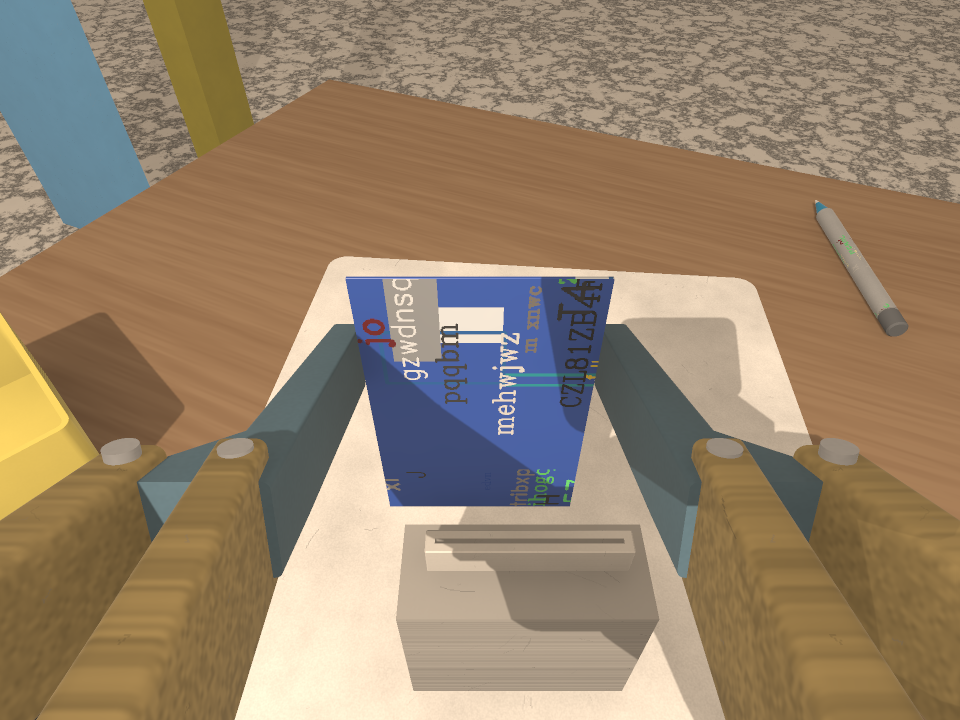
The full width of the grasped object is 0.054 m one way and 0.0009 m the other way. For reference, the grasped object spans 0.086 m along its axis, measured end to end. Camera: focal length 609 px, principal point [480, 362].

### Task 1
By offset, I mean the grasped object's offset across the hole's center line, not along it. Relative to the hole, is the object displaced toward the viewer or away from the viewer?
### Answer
Away from the viewer
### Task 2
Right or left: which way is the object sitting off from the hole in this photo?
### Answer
left
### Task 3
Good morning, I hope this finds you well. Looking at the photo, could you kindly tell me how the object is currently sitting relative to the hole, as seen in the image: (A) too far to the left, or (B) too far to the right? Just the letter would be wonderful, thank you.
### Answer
A
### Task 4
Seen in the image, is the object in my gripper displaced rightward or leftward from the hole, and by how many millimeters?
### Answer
Leftward, 15.1 mm
